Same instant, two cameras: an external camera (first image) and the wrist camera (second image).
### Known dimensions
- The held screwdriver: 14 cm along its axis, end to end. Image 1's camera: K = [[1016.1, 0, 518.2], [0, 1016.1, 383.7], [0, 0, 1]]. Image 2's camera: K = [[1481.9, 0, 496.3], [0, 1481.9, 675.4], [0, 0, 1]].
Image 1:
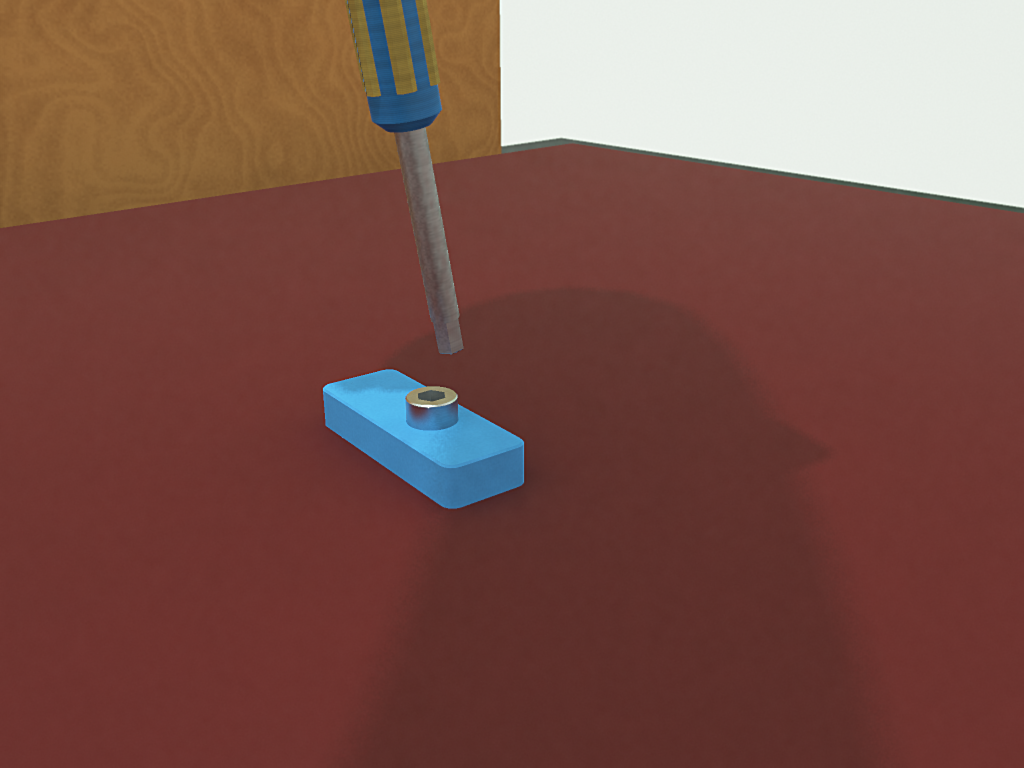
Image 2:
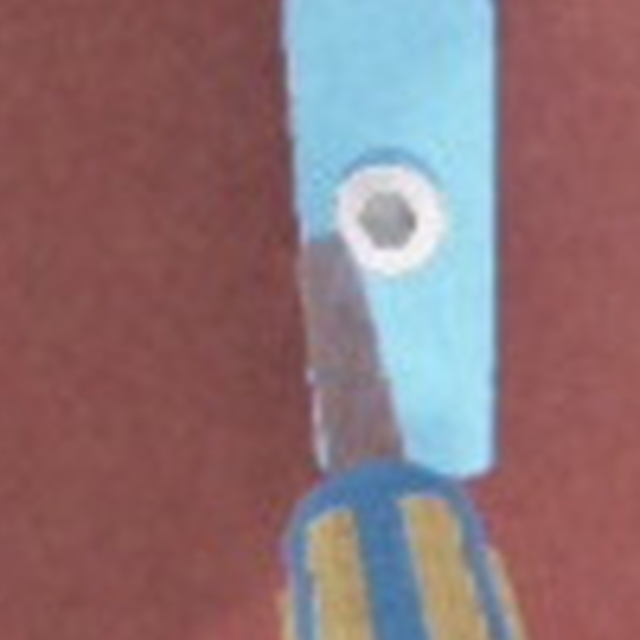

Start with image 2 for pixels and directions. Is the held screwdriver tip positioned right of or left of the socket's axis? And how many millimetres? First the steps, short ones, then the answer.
Tip at (327, 257), socket at (388, 221)
Gap along the axis ≈ 12.7 mm
Pushed straight in, it lands at (335, 220)
Its miss has a component of 52.1 px left
Scale that way ≈ 7.48 px/mm
Offset = 52.1 / 7.48 = 7.0 mm
Answer: Left, 7.0 mm

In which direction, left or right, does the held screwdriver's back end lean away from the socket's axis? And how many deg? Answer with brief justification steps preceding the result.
Tip at (327, 257)
50 mm back along its center line: (365, 451)
If it were straight, that would be at (282, 453)
The difference has a component of 80.8 px right
At about 9.87 px/mm, that's 80.8 / 9.87 = 8.2 mm
Its back end leans asin(8.2 / 50) = 9° that way, so its tip points left
Answer: Right, 9°

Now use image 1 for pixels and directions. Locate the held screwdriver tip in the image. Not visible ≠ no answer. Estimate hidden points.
(451, 349)

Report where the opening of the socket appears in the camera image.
(431, 395)

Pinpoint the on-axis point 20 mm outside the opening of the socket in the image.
(428, 329)

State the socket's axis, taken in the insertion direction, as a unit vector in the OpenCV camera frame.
[0.00, 0.93, 0.37]

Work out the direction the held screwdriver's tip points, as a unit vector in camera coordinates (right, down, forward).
[0.14, 0.88, 0.46]

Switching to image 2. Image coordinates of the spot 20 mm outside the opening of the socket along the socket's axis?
(378, 282)

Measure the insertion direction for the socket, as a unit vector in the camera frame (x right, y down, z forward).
[0.00, -0.62, 0.78]

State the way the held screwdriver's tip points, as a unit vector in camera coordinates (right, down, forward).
[-0.17, -0.62, 0.77]

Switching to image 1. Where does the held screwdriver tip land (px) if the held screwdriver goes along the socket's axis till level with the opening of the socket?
(452, 390)
